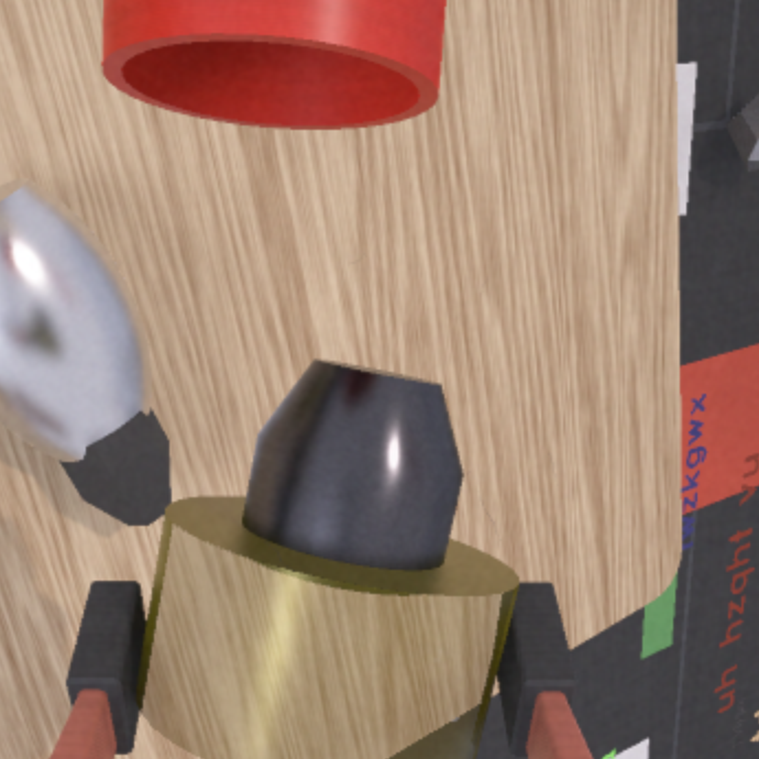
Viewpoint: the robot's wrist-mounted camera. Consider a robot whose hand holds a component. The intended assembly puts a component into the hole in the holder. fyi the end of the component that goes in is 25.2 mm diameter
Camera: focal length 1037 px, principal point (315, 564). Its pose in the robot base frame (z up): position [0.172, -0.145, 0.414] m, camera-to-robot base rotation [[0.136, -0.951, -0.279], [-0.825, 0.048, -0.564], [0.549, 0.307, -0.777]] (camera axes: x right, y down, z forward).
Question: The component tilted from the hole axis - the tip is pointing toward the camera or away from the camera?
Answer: Toward

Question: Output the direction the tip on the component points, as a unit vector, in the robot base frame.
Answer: [1.00, -0.08, -0.02]

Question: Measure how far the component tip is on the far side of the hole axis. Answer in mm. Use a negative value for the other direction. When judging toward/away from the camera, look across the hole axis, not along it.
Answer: 28.8

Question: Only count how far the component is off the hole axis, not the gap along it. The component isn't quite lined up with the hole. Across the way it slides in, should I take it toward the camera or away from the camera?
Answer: toward

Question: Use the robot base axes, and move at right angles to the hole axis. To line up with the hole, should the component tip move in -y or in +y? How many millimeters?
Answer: +y, 26.6 mm

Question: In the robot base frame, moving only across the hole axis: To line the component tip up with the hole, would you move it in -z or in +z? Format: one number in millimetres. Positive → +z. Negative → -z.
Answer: 16.4

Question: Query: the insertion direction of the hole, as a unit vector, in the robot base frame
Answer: [0.99, 0.00, -0.13]

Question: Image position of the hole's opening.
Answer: (271, 89)

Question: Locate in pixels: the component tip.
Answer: (377, 371)

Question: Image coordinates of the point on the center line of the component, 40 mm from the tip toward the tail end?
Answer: (312, 687)

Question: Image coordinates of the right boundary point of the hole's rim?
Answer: (418, 98)

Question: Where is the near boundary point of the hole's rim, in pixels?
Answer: (262, 41)

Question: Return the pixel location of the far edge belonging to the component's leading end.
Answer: (375, 368)

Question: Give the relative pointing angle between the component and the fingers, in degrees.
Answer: 63°

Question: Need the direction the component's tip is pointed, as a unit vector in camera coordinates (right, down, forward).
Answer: [0.19, -0.96, -0.22]

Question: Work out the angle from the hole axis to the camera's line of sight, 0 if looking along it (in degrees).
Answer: 76°

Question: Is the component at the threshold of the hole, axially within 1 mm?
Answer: No

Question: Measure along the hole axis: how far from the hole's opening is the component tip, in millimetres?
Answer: 23.1 mm

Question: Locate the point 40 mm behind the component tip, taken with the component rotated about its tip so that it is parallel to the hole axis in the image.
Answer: (354, 697)

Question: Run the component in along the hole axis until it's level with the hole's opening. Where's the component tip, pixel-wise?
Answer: (392, 165)

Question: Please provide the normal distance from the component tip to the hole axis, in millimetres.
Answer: 31.3 mm
